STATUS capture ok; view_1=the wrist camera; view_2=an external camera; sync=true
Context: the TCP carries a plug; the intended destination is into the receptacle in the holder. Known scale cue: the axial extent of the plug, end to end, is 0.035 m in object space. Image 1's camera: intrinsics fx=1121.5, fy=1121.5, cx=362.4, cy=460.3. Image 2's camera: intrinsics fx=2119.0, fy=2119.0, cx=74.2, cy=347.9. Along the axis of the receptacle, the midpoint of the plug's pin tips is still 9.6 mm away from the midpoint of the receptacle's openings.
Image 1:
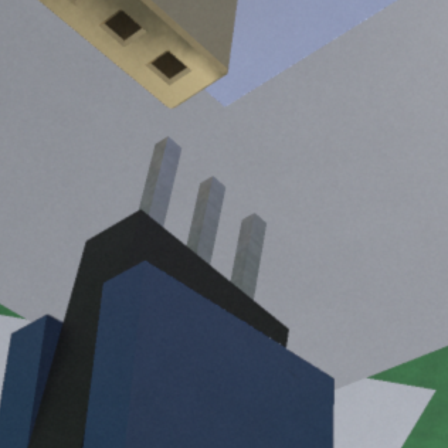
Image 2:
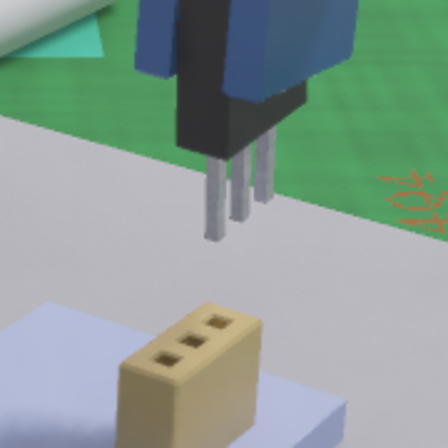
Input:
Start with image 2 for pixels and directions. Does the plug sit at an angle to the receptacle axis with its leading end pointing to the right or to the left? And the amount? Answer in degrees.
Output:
2° right
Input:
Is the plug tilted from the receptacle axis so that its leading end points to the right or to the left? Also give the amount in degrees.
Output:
2° right
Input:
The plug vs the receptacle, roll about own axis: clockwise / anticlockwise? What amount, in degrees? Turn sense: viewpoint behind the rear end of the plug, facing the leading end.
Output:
0°
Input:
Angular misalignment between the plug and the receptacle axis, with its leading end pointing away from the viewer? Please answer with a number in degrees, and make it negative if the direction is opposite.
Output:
3
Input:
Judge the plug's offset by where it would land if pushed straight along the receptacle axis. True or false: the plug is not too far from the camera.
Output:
False
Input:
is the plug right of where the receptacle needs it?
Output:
yes
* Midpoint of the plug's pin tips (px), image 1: [212, 185]
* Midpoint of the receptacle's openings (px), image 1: [122, 28]
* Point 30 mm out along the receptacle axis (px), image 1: [61, 332]
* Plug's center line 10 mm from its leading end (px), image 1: [193, 277]
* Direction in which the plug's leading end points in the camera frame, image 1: [0.08, -0.85, 0.52]
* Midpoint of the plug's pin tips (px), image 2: [239, 218]
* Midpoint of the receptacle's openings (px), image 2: [192, 339]
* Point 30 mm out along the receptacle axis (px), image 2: [208, 65]
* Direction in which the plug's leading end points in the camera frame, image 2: [0.01, 0.85, 0.52]
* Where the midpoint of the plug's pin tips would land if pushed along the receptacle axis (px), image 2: [233, 299]
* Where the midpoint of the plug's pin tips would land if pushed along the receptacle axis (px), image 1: [224, 101]
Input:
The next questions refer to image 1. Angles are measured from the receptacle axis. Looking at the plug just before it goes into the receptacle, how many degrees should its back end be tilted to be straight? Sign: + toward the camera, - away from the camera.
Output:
-2°
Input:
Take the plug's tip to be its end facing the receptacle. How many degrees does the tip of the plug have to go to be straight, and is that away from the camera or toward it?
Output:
2°, toward the camera
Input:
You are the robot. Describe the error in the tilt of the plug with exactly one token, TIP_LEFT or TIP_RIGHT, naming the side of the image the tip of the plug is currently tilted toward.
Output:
TIP_RIGHT
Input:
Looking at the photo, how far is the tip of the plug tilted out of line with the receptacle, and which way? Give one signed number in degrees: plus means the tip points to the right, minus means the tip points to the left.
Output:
3°
